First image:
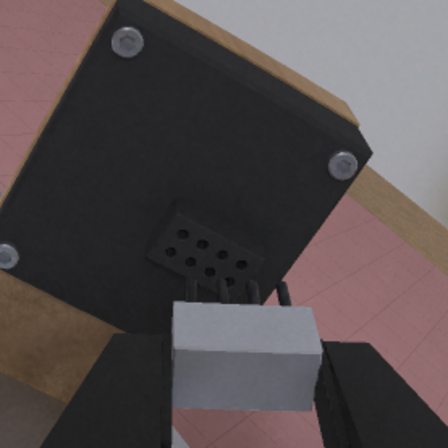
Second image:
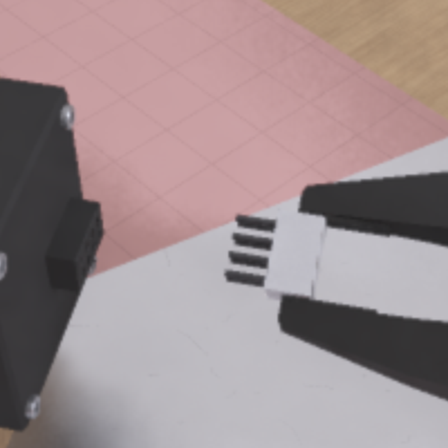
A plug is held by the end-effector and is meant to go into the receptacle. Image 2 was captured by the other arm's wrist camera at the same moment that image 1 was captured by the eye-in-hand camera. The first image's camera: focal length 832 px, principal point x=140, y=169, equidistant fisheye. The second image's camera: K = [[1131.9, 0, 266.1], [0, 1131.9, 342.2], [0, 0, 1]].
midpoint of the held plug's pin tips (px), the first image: x=234, y=297
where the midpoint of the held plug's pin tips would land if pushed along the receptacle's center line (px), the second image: x=79, y=223

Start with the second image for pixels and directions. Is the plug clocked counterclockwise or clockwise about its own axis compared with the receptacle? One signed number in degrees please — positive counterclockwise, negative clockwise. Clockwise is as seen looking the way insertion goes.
27
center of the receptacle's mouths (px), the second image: x=91, y=246

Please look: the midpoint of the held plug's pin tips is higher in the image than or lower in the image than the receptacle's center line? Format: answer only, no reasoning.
higher

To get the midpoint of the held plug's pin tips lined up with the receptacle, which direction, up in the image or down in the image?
down
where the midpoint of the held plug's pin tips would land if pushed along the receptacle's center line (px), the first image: x=221, y=194
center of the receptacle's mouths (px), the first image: x=206, y=259
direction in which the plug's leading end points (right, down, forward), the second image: [-0.98, -0.17, 0.11]
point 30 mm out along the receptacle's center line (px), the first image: x=211, y=335
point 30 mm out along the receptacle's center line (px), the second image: x=194, y=264

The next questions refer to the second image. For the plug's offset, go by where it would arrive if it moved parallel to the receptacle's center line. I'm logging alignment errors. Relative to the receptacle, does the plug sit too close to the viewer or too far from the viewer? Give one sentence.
It sits too close to the viewer.

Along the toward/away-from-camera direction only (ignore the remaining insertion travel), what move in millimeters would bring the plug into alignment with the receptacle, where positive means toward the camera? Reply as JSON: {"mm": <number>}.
{"mm": -15}
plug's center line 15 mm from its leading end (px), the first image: x=241, y=348
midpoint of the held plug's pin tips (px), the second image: x=231, y=247
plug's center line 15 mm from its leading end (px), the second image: x=287, y=256
